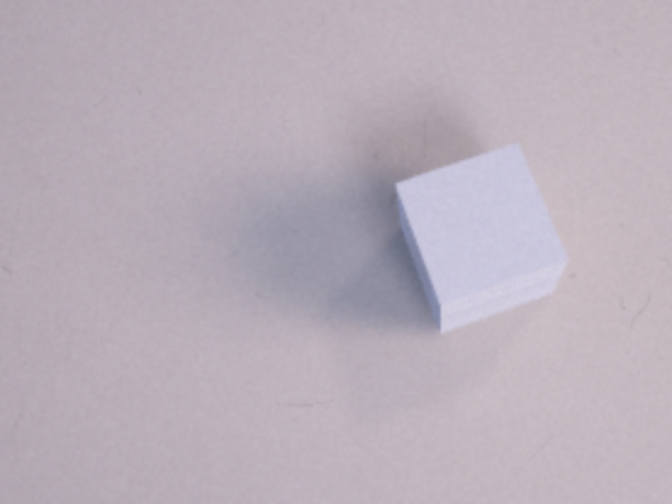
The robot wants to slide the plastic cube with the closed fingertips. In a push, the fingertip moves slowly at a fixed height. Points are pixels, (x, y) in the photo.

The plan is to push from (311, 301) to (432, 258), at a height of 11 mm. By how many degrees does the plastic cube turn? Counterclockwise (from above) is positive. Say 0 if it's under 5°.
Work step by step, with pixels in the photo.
In the photo, it goes mostly right.
The center of mass is at (477, 241).
The push's line passes through the center of mass.
Pushing right, through the center of mass, slides it with almost no turn.
Answer: 0
